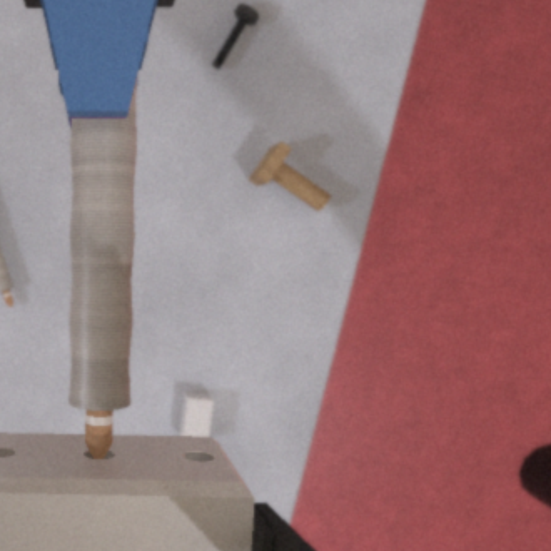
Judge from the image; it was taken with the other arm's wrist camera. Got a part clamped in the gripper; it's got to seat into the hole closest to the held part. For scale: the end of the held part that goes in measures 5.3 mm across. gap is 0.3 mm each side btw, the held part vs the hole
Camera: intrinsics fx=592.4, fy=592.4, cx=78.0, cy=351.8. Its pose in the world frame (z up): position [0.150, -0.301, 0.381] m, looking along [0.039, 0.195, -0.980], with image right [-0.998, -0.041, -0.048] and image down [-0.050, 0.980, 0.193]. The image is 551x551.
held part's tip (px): [98, 457]
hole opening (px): [99, 454]
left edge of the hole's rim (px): [84, 453]
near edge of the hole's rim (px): [99, 459]
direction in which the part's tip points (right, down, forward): [-0.01, 0.99, 0.16]
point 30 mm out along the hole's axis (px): [101, 305]

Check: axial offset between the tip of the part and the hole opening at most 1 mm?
yes
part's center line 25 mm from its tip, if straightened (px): [100, 331]
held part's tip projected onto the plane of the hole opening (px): [98, 458]

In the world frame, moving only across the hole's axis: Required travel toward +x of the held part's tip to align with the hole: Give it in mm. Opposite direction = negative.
-0.1

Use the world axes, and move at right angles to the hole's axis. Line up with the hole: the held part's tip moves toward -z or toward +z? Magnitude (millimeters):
2.4 mm -z

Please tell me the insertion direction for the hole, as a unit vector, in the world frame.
[-0.03, 1.00, 0.03]

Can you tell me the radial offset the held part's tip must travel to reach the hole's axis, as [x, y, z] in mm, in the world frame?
[-0.1, 0.1, -2.4]
